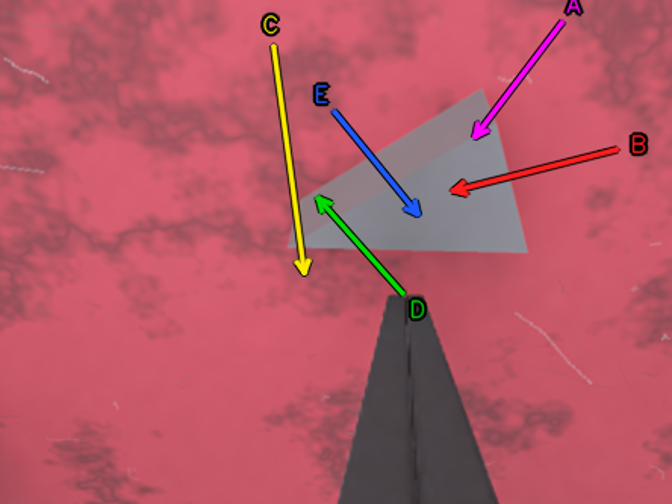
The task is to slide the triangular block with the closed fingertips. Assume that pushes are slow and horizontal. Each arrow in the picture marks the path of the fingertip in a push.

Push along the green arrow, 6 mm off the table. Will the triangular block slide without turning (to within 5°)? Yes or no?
No
